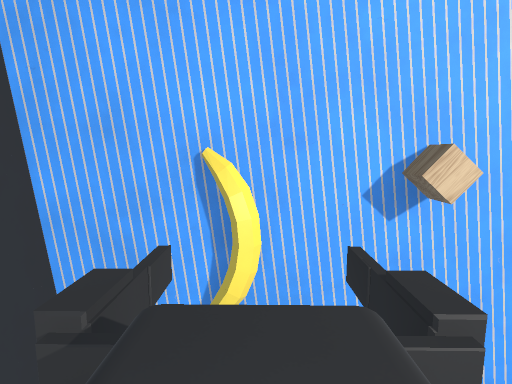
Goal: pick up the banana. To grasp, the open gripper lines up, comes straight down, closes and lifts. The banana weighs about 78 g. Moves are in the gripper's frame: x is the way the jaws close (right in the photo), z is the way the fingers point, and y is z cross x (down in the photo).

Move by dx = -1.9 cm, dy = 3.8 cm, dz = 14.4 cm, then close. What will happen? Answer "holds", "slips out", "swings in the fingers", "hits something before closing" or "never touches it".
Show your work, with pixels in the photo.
Open fingertips: [195, 247] and [285, 247]
Their height above the table: 0.6 cm
Way in: clear.
The fingers overlap it by 1.9 cm from their tips.
Width at the pads: 3.1 cm
Once gripped, the pads press on it head-on.
Weight: about 78 g
Center of mass: [236, 242], 1.1 cm horizontally from the middle of where it's gripped
The pads can hold that.
Answer: holds
